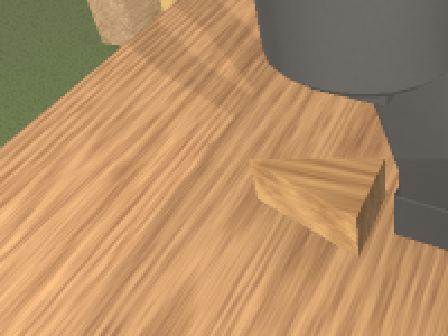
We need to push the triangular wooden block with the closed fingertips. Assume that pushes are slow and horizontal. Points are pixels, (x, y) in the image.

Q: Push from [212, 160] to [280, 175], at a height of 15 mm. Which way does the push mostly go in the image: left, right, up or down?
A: right

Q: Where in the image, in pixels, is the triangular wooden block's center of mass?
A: [331, 197]

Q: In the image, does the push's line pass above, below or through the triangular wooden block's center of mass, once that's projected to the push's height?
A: Through it

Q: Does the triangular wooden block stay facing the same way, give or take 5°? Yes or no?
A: Yes
